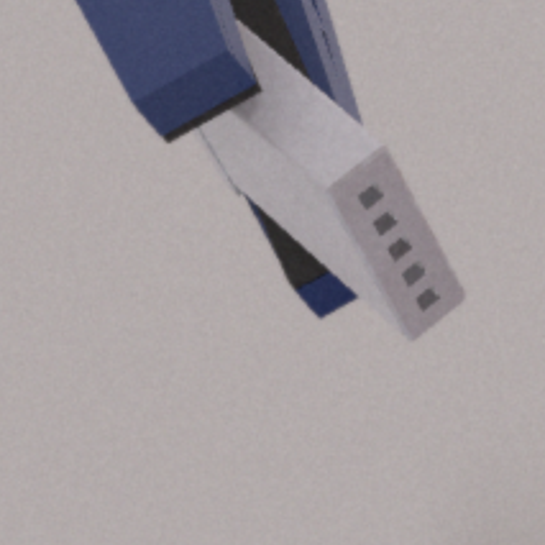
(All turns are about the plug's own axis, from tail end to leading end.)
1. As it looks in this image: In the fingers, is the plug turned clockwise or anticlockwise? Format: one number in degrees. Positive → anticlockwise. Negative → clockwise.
-7
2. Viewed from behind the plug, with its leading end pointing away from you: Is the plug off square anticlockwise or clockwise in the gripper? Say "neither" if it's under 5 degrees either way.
Anticlockwise
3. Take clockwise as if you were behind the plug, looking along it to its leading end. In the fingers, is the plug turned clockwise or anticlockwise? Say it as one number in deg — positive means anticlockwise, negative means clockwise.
7
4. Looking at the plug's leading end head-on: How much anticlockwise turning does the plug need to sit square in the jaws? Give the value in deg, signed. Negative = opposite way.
7
